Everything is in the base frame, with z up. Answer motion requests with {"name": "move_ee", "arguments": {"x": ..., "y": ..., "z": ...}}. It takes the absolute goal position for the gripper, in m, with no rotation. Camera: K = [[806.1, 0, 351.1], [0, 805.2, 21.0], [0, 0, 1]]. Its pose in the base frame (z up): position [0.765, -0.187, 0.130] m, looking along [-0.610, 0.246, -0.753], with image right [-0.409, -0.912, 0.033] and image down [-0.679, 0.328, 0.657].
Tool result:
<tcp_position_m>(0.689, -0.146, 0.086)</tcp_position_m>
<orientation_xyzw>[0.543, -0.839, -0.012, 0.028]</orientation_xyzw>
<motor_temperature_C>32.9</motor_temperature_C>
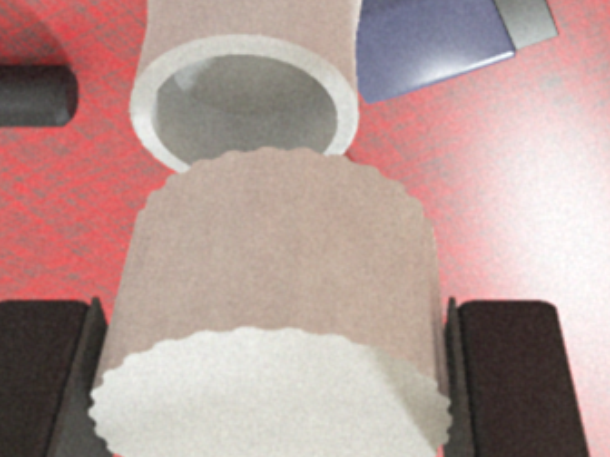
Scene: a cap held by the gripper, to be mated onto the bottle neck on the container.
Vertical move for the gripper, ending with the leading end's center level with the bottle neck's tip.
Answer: {"name": "move_ee", "arguments": {"x": 0.689, "y": -0.146, "z": 0.072}}
